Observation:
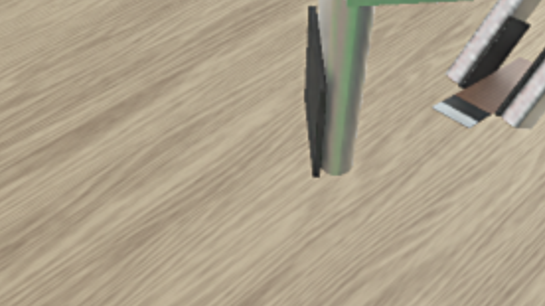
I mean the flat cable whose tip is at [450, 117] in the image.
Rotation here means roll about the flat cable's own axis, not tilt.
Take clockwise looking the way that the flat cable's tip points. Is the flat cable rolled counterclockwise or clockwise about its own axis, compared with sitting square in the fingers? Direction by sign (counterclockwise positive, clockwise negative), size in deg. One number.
-11.4
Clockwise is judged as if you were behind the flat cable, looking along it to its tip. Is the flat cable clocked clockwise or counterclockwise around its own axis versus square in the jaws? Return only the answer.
clockwise
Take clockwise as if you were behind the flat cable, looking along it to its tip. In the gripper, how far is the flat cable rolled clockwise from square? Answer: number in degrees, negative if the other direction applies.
11.4
